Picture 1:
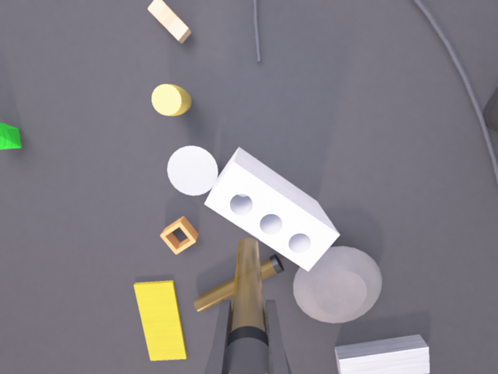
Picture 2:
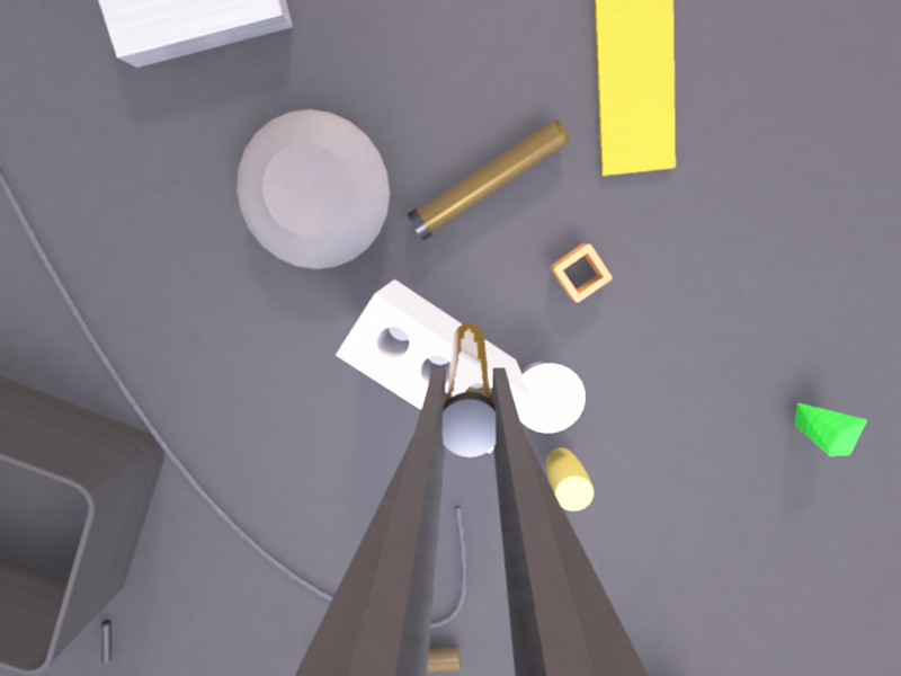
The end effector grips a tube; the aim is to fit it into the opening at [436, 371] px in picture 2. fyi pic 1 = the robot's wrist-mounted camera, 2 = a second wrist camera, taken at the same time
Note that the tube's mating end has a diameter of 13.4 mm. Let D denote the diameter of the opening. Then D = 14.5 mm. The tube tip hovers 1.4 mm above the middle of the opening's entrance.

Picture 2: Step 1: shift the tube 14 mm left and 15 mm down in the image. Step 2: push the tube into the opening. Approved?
No. Tilt the tube's tail end 4° up in the image, pivoting on its tip. Then make that move, and guide it straight in.
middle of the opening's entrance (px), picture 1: (271, 224)
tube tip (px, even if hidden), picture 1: (248, 246)
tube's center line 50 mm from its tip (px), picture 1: (248, 292)
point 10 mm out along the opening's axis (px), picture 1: (272, 231)
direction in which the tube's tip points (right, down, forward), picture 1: [0.00, -0.21, 0.98]
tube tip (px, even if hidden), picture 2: (468, 338)
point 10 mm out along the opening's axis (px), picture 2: (435, 377)
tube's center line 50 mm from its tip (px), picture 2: (468, 378)
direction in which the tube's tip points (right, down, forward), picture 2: [0.03, -0.27, 0.96]
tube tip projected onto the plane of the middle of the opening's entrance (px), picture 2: (468, 337)
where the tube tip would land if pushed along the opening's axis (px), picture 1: (248, 245)
